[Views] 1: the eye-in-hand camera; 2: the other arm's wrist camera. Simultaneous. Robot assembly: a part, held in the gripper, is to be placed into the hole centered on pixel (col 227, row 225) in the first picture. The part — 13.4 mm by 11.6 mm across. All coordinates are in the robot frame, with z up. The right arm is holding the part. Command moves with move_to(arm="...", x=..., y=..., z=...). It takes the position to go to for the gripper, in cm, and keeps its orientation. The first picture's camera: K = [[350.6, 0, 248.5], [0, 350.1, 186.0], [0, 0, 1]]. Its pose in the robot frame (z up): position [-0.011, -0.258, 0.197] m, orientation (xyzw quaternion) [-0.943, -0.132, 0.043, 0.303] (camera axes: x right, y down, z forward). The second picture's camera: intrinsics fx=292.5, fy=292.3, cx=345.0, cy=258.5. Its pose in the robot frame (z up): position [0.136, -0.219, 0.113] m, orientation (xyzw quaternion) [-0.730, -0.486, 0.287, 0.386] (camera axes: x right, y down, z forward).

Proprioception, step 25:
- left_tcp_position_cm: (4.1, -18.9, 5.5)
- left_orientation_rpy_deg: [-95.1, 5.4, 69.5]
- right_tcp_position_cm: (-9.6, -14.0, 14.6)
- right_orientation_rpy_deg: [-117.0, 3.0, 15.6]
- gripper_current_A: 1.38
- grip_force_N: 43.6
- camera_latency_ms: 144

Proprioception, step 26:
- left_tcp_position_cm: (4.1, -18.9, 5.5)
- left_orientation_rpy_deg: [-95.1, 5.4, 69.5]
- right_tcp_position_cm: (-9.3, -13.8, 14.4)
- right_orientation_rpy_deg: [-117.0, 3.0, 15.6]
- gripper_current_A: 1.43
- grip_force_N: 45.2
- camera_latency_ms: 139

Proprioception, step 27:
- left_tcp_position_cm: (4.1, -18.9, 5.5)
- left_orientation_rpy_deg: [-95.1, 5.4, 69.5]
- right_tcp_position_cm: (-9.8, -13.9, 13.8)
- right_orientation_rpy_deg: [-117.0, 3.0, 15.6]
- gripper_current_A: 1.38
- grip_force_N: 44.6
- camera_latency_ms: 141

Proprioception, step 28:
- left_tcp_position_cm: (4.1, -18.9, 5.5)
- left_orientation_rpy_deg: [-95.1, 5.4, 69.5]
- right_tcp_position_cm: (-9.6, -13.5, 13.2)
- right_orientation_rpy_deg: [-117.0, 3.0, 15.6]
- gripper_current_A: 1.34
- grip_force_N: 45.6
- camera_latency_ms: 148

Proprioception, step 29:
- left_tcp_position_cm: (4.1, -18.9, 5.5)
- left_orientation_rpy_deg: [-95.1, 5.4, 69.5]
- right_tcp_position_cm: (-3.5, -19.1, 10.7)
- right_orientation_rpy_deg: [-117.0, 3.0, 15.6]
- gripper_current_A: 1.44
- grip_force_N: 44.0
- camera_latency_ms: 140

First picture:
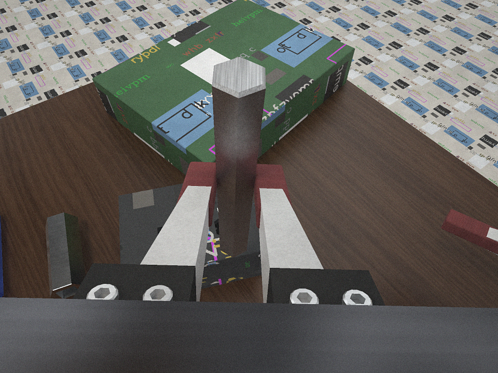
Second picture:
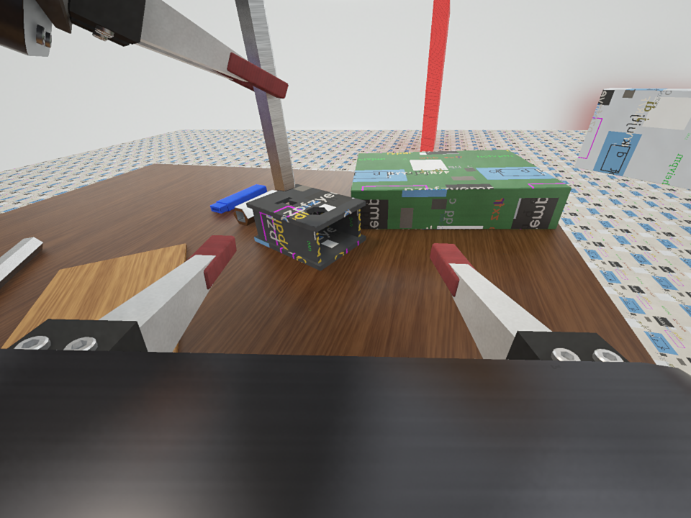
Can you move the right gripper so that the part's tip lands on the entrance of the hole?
move_to(arm="right", x=-4.5, y=-17.1, z=8.4)
